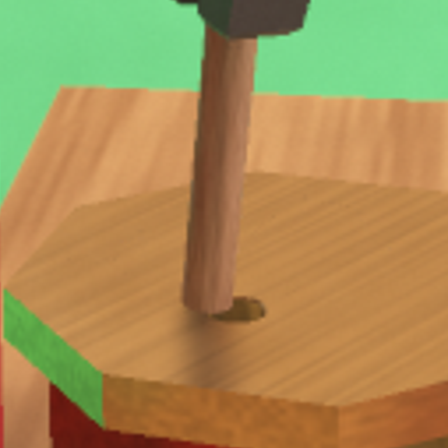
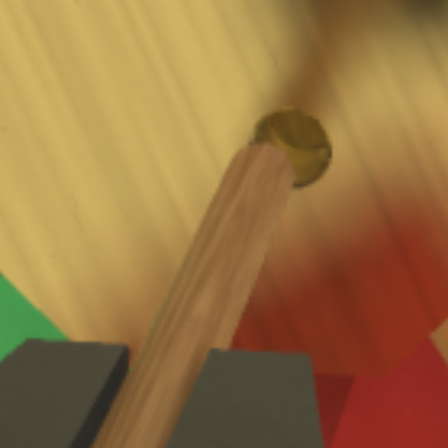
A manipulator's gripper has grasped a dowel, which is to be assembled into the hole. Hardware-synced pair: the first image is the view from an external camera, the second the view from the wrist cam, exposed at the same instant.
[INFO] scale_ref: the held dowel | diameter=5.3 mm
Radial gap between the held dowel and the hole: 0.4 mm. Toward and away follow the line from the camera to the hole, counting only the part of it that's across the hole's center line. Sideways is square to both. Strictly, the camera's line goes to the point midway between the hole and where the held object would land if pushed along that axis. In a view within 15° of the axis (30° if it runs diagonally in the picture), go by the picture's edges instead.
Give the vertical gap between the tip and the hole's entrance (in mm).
0.4 mm
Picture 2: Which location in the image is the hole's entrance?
(290, 148)
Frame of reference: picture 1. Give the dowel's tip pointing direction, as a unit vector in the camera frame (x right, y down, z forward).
[-0.06, 0.90, 0.43]
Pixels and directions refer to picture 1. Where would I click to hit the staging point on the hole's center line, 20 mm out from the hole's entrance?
(238, 124)
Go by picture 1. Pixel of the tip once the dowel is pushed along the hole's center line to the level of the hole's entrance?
(206, 305)
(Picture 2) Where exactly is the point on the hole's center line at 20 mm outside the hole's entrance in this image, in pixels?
(226, 280)
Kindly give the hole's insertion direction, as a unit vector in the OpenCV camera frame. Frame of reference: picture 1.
[0.02, 0.91, 0.41]
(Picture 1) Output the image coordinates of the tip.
(206, 301)
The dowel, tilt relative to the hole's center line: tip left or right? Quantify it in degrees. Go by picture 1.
Left, 4°
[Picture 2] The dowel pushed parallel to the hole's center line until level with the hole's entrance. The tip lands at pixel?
(261, 173)
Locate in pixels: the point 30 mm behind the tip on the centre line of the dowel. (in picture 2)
(175, 370)
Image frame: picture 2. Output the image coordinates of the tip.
(260, 175)
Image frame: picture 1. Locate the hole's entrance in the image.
(235, 309)
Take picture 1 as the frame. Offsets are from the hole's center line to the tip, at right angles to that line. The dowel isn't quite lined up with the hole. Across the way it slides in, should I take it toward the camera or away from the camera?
toward
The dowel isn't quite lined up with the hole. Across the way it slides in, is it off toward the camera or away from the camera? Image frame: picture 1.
away
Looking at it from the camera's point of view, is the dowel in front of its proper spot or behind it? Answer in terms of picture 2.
behind
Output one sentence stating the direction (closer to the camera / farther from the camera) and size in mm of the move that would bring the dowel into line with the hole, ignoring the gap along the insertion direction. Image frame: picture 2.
Move it 2.9 mm closer to the camera.
